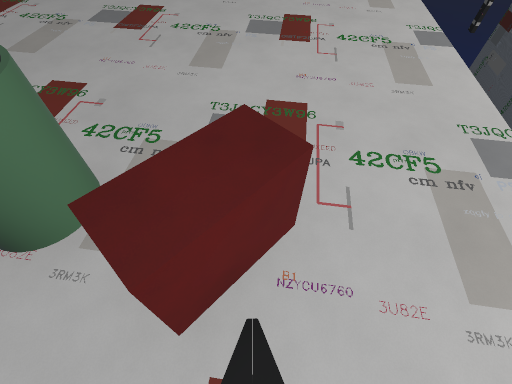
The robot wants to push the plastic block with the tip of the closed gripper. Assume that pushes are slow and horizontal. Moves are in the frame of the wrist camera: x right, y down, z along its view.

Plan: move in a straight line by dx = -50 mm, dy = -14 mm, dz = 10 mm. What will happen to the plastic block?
It slides, and turns clockwise by about 25° (seen from above).
